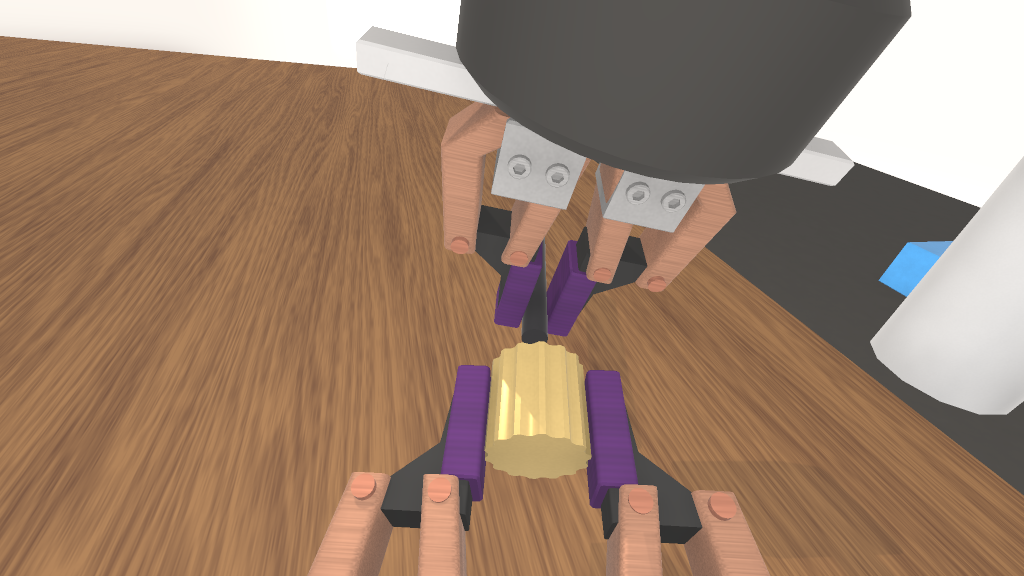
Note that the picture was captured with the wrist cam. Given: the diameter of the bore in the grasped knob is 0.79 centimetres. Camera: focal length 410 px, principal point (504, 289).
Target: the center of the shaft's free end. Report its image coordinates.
(534, 338)
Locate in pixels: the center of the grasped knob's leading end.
(537, 369)
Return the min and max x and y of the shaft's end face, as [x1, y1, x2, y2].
[521, 329, 547, 347]
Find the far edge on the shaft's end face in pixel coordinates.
(534, 347)
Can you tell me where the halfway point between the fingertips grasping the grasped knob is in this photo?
(537, 382)
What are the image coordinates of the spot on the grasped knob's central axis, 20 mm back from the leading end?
(537, 442)
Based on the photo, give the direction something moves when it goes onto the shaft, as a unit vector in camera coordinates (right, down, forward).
[0.06, -0.64, 0.77]
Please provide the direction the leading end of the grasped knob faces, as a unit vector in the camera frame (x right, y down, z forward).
[0.06, -0.70, 0.71]
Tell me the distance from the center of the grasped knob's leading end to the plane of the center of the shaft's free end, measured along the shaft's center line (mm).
11.1 mm
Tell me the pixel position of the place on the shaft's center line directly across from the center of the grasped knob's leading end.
(534, 369)
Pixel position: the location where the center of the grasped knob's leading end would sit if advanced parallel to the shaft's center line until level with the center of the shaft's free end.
(537, 338)
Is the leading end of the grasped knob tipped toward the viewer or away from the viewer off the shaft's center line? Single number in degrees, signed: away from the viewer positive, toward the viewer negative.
-5
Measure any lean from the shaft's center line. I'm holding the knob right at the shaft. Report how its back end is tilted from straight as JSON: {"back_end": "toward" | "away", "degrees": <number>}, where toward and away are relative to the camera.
{"back_end": "away", "degrees": 5}
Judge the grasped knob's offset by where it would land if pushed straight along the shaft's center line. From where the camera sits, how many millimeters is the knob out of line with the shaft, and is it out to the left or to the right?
0.7 mm, to the right
